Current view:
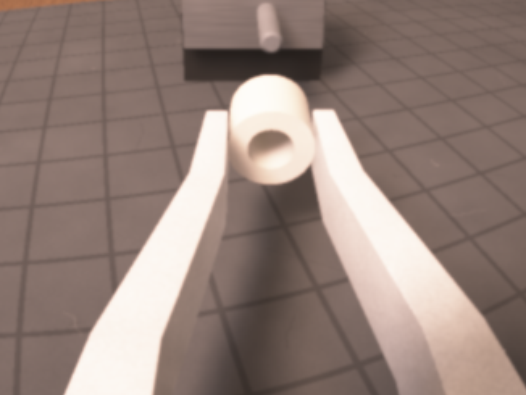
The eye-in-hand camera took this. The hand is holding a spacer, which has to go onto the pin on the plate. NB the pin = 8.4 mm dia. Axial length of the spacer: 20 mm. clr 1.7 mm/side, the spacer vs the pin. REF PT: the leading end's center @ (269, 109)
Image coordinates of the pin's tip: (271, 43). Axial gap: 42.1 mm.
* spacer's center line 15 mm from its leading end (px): (270, 137)
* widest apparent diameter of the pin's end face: 17 px
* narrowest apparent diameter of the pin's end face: 16 px
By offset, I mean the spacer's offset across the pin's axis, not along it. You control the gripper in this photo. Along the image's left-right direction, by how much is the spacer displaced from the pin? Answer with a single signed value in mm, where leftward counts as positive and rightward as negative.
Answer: +3.5 mm
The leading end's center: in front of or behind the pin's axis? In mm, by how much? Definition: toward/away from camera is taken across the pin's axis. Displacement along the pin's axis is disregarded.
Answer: behind, 3.3 mm
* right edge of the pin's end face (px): (279, 42)
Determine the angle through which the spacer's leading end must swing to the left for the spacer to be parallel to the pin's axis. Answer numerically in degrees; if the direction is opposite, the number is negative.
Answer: 2
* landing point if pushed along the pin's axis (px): (263, 53)
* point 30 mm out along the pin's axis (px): (277, 79)
